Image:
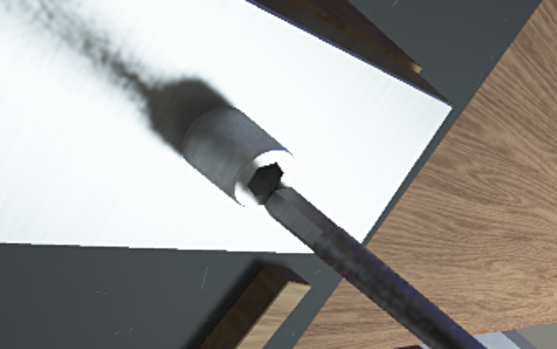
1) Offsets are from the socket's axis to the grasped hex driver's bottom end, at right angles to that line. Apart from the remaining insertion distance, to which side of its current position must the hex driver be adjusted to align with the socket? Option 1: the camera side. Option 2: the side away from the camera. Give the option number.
1
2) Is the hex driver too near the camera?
No
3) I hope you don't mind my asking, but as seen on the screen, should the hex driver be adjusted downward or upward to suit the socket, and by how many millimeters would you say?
Upward, 1.3 mm
